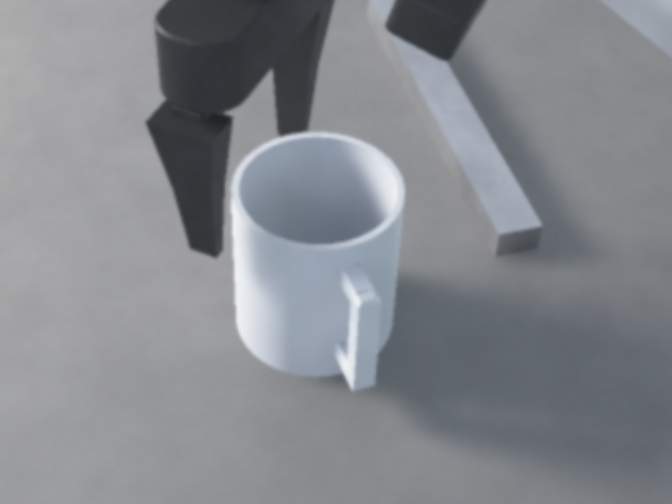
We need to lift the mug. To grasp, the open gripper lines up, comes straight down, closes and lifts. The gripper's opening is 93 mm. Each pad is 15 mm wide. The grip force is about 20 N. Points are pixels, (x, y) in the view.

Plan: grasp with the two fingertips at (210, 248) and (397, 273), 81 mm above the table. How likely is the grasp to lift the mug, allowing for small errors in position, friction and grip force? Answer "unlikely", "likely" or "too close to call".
too close to call
